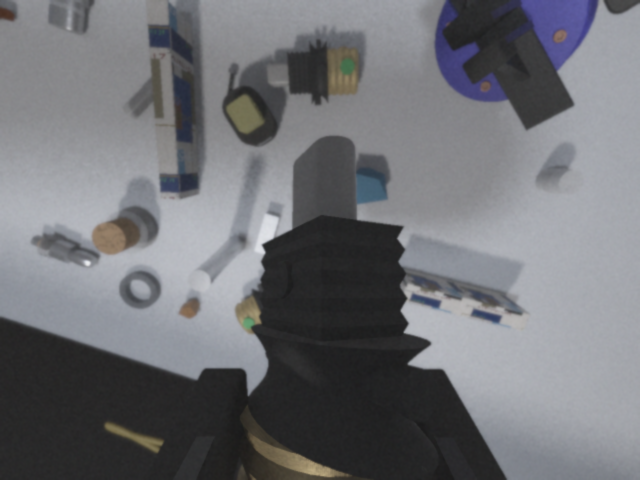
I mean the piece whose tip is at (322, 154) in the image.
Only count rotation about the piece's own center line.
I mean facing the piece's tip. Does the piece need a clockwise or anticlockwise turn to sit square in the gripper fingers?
clockwise
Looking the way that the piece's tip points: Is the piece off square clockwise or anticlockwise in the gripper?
clockwise
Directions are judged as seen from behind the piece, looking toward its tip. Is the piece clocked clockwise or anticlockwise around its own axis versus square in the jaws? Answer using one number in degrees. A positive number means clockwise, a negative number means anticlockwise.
27.6
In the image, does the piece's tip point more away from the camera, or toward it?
away
